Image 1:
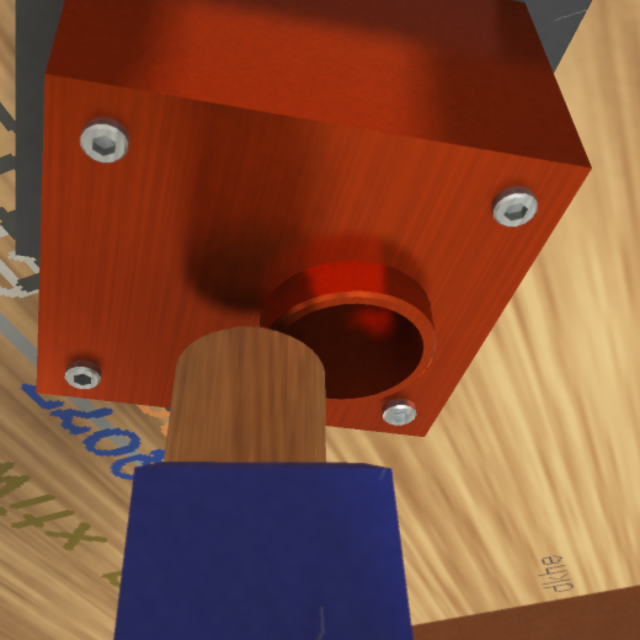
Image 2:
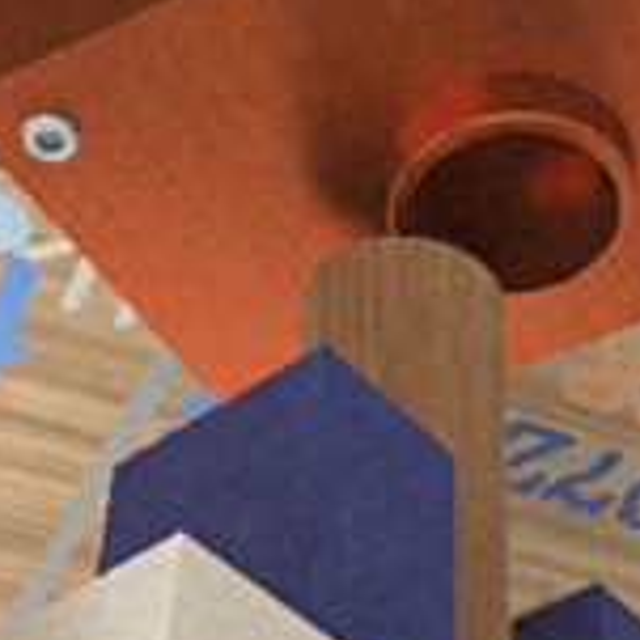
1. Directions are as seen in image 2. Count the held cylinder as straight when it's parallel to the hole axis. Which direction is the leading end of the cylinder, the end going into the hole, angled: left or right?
right

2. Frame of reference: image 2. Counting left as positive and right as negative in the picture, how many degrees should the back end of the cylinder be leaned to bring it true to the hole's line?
-3°

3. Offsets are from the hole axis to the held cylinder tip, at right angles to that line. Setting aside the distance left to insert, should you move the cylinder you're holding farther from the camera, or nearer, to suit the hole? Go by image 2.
Nearer

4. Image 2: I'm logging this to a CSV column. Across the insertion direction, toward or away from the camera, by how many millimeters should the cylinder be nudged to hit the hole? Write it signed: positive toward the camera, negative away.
5.8

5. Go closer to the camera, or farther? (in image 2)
Closer.

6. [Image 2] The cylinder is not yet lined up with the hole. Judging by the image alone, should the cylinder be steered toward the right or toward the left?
Toward the right

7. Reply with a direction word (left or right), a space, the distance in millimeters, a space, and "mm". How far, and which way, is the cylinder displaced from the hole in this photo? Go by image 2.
left 8.9 mm
